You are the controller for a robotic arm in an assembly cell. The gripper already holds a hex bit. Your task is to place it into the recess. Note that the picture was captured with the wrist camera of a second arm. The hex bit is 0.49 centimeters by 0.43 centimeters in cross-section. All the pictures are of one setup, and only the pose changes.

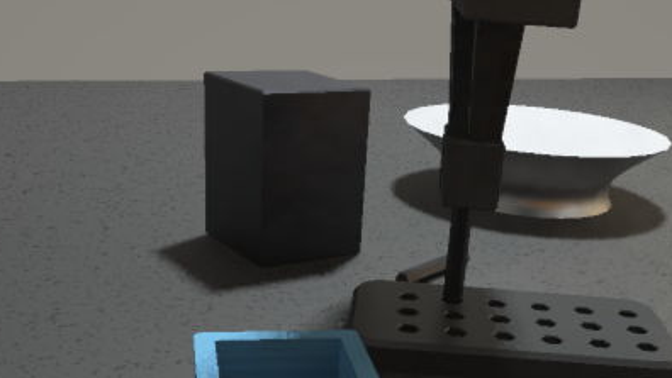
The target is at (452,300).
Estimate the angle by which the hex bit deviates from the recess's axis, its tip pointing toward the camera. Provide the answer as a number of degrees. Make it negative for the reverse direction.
0
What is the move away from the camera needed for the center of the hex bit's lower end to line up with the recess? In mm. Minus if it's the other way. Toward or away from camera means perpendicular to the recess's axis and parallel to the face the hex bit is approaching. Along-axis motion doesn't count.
0.0
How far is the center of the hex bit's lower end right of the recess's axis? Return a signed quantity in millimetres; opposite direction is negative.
0.0
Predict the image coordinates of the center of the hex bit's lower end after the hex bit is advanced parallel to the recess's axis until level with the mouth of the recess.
(452,300)

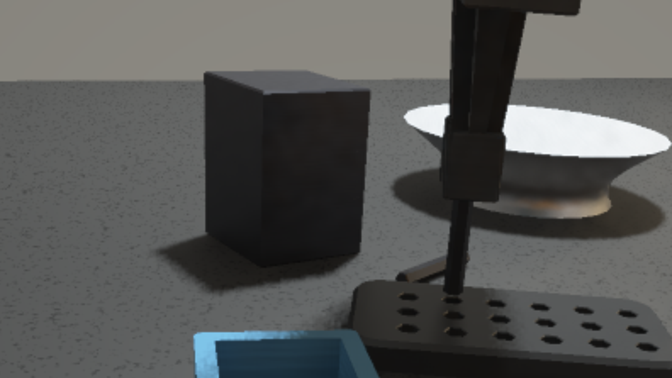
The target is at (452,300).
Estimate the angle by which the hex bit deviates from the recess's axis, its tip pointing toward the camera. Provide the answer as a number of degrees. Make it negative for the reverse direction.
0
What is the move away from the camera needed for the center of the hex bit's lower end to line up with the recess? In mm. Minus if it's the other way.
0.0
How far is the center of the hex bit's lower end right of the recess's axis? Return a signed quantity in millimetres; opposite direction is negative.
-0.1
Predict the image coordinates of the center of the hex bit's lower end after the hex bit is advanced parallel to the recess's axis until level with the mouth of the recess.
(451,300)

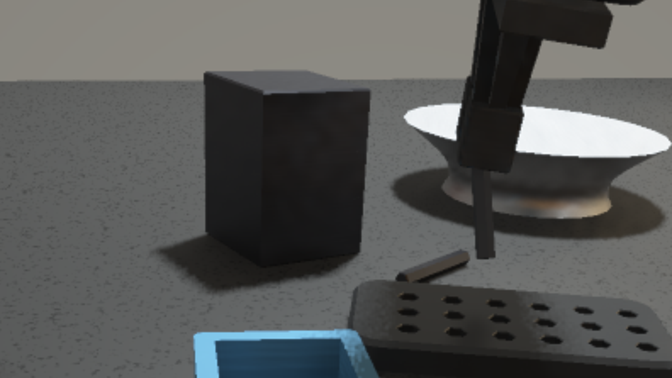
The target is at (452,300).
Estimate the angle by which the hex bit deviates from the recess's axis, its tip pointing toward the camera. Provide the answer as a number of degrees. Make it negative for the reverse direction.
+17
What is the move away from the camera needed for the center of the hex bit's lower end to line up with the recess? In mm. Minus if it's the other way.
-7.5
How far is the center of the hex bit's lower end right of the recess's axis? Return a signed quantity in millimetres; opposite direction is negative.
+7.0
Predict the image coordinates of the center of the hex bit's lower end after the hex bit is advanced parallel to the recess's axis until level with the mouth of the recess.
(481,292)

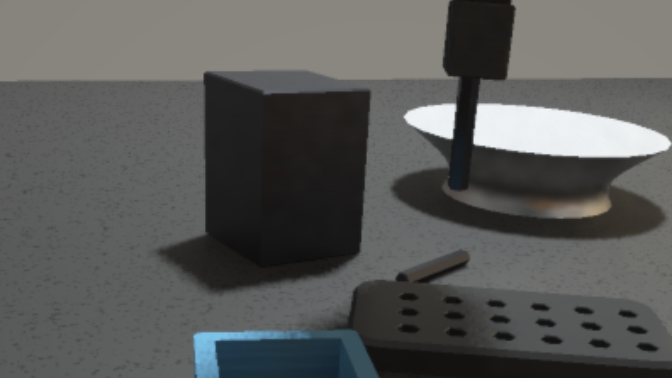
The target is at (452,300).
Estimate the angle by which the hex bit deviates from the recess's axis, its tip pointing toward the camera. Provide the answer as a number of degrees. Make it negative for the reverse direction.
-3
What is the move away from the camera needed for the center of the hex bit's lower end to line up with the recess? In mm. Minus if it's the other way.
+0.2
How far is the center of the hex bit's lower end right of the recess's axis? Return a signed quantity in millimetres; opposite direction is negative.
-1.7
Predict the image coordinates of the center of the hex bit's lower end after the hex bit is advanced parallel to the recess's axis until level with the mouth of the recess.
(445,299)

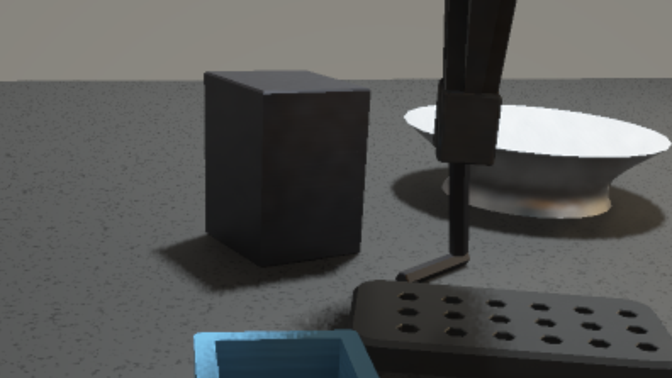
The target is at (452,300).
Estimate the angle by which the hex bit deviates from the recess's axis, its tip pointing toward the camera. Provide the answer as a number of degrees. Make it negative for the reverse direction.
-11
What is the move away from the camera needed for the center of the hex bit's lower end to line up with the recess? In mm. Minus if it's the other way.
-4.3
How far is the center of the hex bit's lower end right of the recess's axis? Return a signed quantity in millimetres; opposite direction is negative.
+0.2
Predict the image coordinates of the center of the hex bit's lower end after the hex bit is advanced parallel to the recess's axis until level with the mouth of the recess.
(453,294)

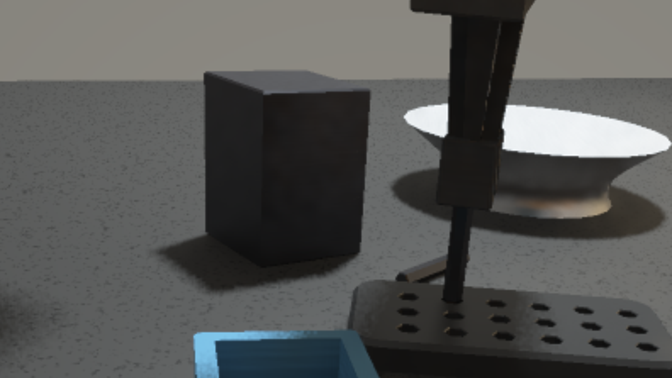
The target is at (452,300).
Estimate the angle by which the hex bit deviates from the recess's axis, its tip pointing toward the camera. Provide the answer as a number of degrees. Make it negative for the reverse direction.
0
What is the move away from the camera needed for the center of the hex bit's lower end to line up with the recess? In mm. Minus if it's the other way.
-0.1
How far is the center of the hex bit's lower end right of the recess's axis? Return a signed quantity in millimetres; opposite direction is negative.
0.0
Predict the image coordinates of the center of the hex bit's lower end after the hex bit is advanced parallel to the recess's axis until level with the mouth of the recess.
(452,299)
